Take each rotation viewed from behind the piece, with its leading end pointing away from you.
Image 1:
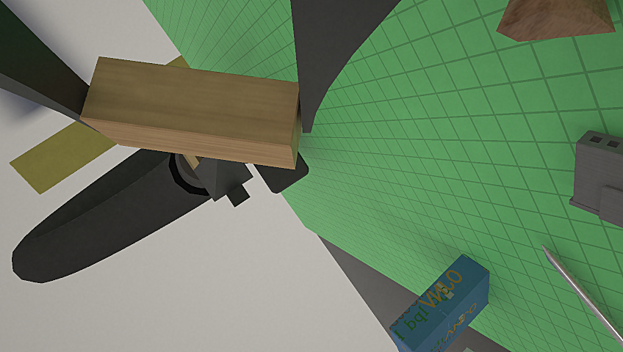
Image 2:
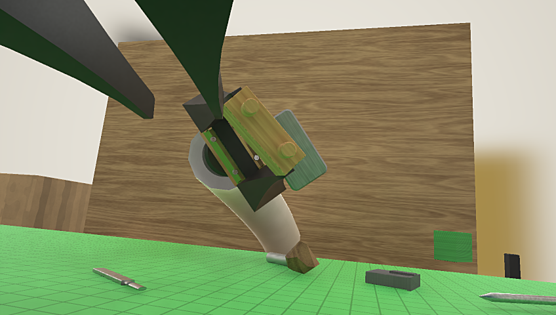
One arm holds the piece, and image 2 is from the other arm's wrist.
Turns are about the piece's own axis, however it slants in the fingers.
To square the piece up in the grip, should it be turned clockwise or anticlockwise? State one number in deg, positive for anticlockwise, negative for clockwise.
+8
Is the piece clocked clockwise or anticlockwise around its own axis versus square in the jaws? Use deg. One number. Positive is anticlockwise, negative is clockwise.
-8
